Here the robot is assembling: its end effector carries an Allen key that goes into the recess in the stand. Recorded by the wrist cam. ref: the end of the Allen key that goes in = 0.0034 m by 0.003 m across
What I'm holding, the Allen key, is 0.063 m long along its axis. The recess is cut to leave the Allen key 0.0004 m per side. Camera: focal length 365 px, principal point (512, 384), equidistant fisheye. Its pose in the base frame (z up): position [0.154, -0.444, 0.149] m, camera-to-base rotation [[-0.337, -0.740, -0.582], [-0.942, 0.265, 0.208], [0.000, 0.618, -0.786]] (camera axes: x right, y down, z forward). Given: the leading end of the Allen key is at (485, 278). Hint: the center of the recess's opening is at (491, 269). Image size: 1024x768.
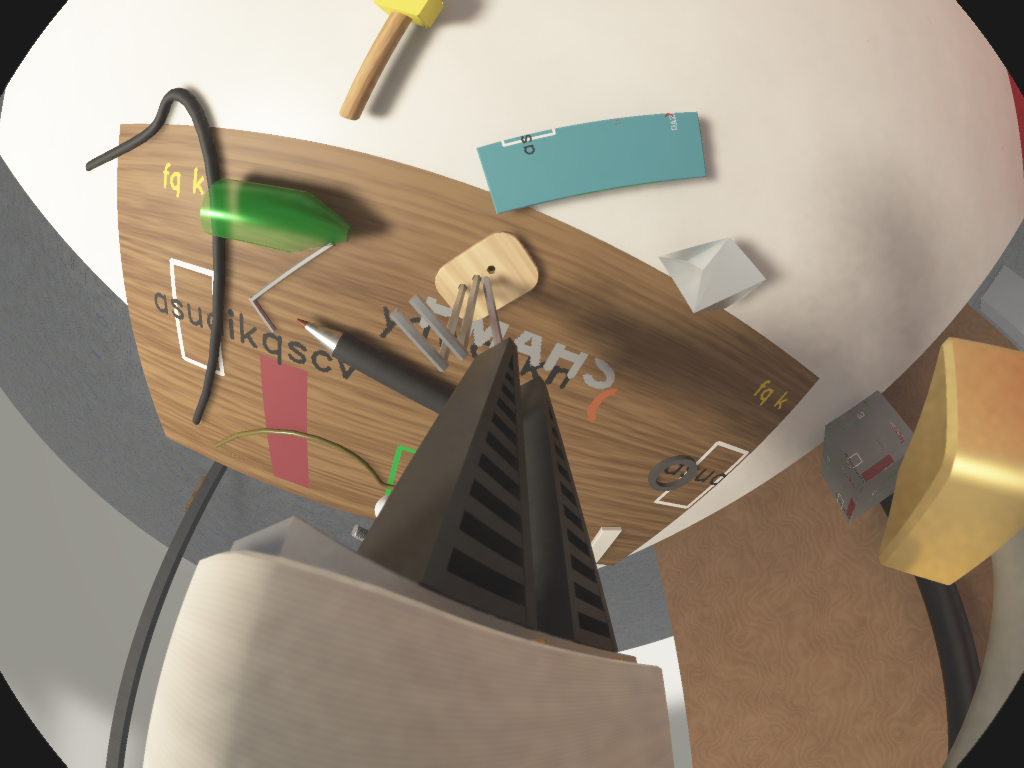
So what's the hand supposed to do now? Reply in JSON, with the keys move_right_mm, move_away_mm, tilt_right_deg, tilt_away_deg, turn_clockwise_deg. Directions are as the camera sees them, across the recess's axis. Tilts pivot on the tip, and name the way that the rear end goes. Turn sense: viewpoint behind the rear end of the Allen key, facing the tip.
{"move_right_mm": 1.8, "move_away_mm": -1.9, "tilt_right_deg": -16, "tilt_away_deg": -31, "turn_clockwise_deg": 0}
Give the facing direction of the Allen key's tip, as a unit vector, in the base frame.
[0.57, 0.00, -0.82]
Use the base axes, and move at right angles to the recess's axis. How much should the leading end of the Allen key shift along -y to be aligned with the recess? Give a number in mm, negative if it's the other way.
2.5
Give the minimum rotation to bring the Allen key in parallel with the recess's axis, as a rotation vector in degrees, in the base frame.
[0, 35, 0]
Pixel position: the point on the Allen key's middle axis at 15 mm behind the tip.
(491, 308)
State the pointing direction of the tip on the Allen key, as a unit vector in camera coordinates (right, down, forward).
[-0.19, -0.93, 0.31]
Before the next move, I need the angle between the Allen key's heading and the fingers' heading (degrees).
34.9
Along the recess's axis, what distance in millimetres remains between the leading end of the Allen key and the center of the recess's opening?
5.5 mm
